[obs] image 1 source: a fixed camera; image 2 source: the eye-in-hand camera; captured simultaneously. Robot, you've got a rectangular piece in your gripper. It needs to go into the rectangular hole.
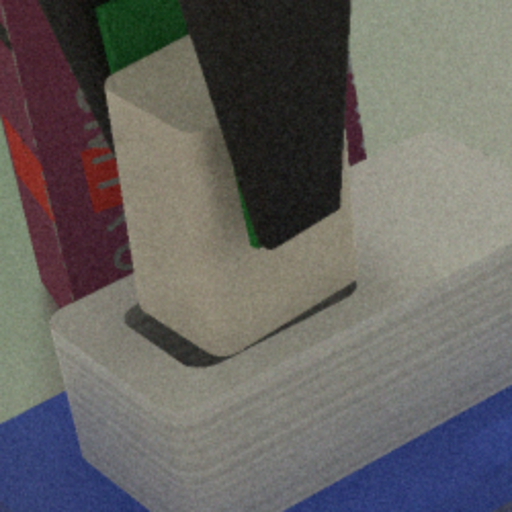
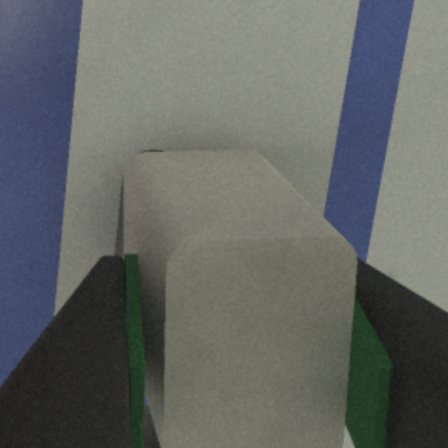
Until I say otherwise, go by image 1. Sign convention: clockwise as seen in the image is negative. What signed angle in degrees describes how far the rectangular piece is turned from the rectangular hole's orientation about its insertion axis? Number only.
6
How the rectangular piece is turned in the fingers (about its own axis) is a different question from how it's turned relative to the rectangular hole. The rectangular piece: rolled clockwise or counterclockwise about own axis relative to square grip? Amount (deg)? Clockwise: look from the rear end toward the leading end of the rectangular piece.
0°
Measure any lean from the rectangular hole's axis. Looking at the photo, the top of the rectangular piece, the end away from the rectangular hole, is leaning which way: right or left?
right
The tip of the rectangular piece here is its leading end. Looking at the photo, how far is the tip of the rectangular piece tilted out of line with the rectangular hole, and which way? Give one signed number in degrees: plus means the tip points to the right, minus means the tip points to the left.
-3°
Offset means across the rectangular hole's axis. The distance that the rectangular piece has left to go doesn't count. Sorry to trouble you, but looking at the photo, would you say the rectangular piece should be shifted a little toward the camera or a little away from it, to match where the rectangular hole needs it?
toward
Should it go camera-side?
Yes.
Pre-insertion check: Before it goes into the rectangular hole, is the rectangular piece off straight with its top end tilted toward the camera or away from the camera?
Its top end is tilted 5° toward the camera.
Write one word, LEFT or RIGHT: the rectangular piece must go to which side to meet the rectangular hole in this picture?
LEFT
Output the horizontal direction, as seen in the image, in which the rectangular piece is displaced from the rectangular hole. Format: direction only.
right
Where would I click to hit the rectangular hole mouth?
(240, 301)
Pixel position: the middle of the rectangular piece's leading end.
(249, 288)
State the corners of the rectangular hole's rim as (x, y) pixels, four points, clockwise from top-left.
(113, 315), (279, 233), (368, 286), (197, 374)
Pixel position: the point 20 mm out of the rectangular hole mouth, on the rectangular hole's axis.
(222, 215)
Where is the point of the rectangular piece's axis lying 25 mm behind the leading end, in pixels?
(236, 184)
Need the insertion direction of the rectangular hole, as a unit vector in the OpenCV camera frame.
[0.16, 0.83, 0.54]
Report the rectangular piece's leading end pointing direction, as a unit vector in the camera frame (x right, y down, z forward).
[0.09, 0.78, 0.61]
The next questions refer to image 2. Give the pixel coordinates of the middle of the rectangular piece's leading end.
(194, 243)
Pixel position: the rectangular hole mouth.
(192, 253)
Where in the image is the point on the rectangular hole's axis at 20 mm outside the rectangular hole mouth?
(201, 291)
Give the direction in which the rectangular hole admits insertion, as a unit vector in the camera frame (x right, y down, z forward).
[0.00, -0.29, 0.96]
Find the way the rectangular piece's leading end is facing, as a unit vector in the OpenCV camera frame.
[-0.11, -0.29, 0.95]
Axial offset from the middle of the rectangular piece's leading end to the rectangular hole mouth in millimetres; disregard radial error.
2 mm
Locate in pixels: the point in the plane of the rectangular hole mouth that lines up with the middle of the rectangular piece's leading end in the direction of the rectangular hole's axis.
(193, 241)
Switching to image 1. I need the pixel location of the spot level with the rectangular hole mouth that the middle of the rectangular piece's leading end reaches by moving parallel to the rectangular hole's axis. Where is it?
(250, 295)
